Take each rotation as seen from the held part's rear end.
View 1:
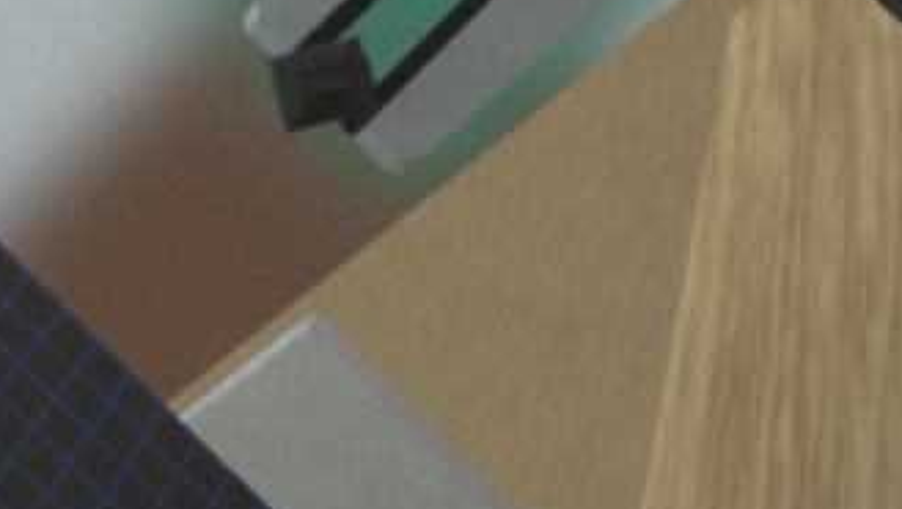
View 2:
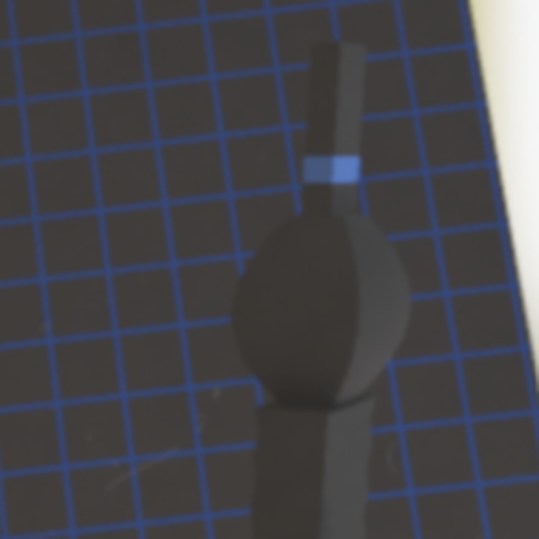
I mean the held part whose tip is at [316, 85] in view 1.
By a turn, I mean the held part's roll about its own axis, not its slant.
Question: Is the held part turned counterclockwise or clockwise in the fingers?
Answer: counterclockwise

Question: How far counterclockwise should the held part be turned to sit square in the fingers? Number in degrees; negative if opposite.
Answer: -31
